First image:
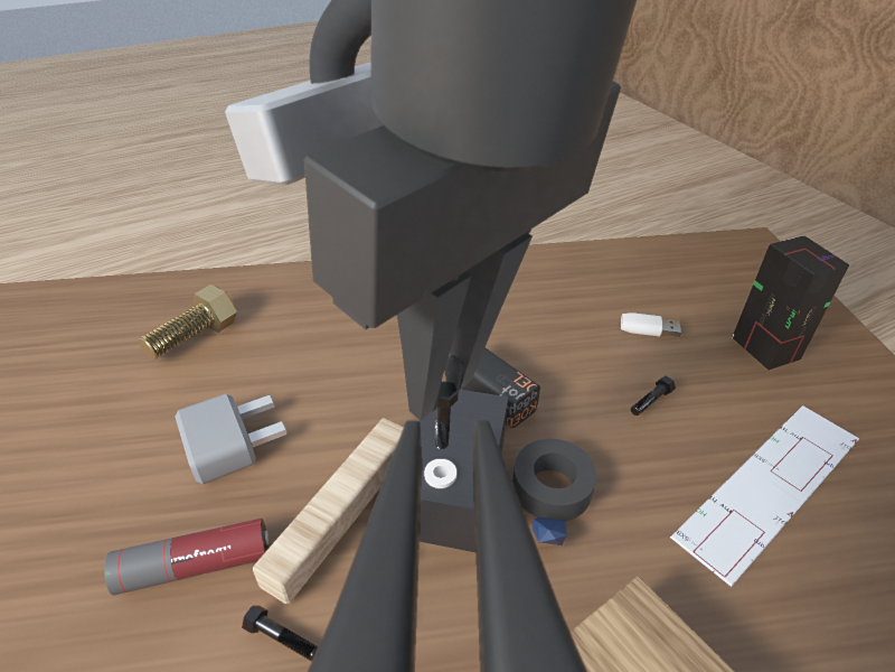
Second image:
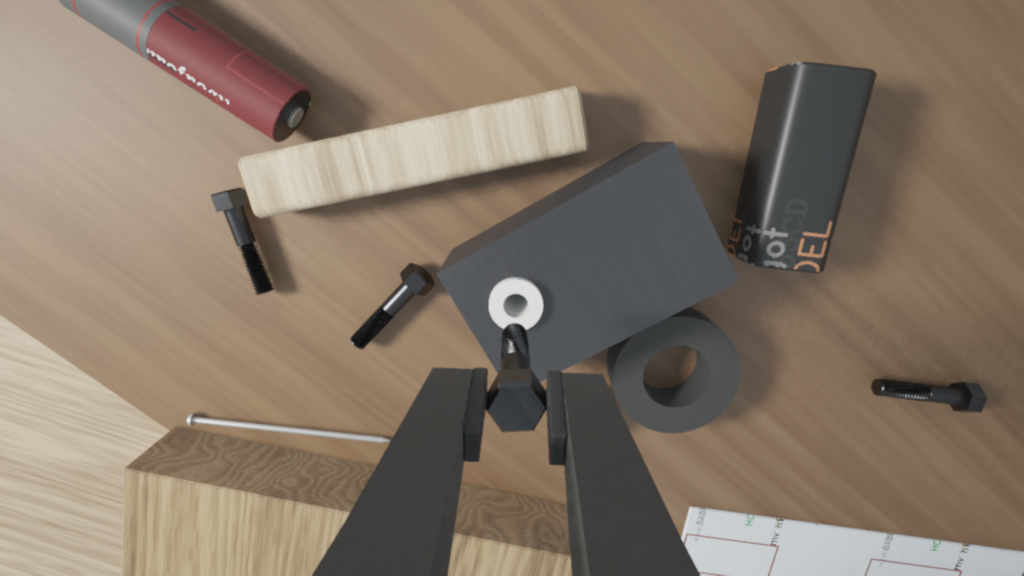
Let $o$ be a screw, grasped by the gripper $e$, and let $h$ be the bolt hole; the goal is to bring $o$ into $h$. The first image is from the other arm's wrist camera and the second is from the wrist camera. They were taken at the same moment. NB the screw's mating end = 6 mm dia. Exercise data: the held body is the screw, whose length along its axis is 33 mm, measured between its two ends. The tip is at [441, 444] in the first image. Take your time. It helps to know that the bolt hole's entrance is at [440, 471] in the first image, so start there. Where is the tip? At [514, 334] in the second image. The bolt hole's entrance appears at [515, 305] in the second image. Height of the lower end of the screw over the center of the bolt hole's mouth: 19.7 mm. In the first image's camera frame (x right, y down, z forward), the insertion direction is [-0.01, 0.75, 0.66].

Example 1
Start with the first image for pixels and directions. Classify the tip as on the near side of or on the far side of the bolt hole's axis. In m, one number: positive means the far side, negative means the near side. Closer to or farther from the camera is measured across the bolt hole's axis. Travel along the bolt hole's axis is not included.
-0.0005

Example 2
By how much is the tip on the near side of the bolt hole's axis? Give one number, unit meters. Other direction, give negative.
+0.0005

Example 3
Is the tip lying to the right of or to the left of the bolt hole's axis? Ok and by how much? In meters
0.0005 m right

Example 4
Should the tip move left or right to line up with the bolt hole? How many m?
0.0005 m left

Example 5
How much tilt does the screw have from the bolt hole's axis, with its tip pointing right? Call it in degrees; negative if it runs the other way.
-2

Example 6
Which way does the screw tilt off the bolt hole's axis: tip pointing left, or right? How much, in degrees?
2 degrees left
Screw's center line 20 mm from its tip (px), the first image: [443, 412]
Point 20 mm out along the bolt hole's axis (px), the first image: [440, 442]
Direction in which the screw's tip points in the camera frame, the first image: [-0.04, 0.75, 0.66]
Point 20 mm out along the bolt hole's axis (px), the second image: [514, 332]
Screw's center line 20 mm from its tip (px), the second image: [515, 373]
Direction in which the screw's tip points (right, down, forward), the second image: [-0.01, -0.29, 0.96]
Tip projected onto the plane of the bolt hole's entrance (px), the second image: [515, 308]
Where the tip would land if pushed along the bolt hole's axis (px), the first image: [441, 472]
